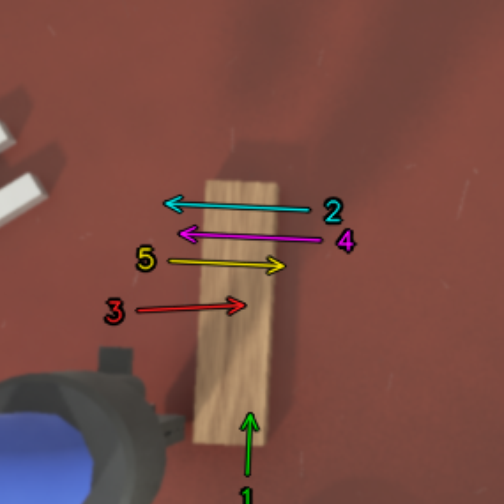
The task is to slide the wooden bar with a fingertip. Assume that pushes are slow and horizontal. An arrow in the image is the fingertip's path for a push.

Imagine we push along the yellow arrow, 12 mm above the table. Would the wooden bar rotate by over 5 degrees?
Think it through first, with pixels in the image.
The push goes from (169, 260) to (283, 266).
In the image, it goes mostly right.
The center of mass is at (236, 313).
The push's line passes above the center of mass.
Pushing right, above the center of mass, turns it clockwise.
Answer: Yes
